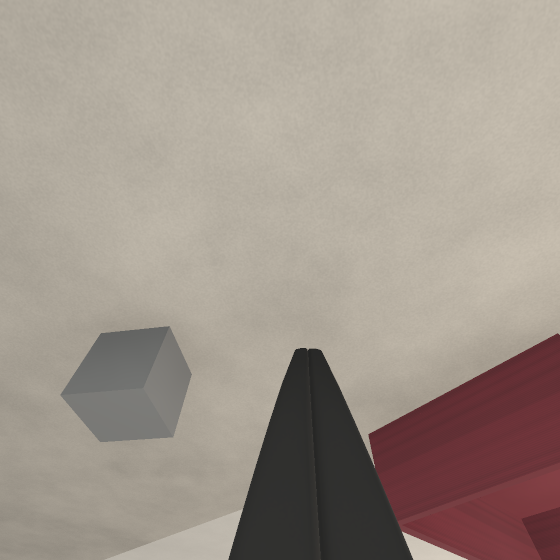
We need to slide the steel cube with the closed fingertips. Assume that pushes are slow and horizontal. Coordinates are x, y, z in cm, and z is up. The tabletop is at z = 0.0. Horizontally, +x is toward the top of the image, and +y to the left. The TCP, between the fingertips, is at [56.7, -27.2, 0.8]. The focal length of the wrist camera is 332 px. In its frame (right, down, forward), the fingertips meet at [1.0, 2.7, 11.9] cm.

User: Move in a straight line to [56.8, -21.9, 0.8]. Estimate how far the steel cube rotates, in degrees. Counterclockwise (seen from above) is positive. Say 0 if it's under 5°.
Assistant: 27

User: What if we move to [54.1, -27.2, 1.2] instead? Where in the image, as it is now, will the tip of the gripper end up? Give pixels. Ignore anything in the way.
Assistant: [304, 407]
